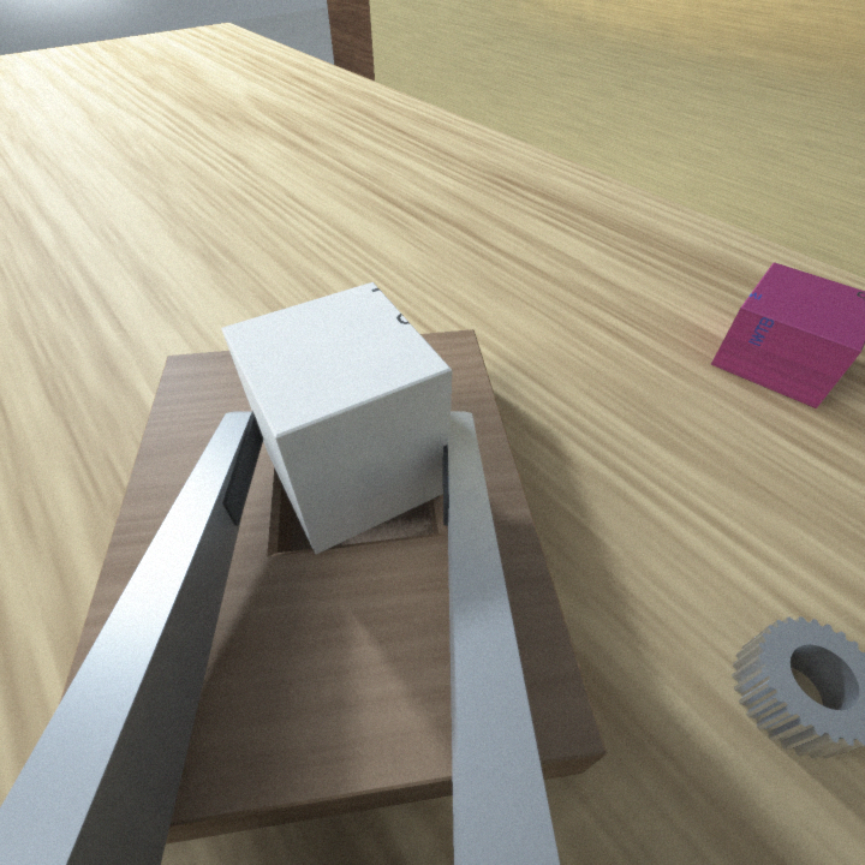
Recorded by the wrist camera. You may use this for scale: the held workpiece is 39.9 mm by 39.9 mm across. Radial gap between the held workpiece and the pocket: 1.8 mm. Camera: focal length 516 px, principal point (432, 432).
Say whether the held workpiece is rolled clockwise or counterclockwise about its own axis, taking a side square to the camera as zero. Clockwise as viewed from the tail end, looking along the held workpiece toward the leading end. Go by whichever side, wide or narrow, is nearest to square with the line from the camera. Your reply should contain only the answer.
counterclockwise
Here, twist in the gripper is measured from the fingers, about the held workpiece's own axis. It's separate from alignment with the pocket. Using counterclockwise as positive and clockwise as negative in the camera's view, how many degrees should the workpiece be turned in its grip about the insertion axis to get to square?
-30°
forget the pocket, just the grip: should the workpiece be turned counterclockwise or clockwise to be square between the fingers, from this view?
clockwise
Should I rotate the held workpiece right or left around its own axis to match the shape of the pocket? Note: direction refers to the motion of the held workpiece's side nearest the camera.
left
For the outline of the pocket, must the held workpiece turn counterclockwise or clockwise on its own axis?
clockwise
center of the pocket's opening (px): (354, 474)
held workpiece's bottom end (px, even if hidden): (354, 471)
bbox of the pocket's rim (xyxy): [275, 414, 438, 549]
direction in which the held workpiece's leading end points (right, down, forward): [0.00, 0.67, 0.75]
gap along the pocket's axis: 0.5 mm
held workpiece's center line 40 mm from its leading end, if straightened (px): (335, 369)
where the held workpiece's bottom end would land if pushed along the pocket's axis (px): (354, 473)
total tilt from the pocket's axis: 0°
